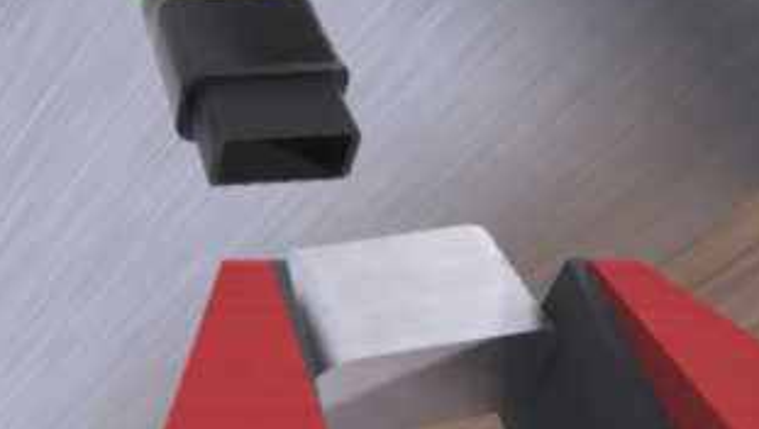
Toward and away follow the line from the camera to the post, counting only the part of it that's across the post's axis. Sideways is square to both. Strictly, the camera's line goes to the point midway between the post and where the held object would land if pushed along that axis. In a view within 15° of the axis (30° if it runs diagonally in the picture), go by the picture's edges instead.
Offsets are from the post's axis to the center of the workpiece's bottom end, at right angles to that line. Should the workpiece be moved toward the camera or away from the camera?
away from the camera
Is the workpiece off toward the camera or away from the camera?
toward the camera
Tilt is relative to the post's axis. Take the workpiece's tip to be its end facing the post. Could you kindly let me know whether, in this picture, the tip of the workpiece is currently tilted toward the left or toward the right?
The tip is tilted toward the left.
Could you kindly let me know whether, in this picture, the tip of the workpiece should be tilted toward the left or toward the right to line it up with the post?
The tip should be tilted toward the right.
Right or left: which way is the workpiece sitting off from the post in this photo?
right
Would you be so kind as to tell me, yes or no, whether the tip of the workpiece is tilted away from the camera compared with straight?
No
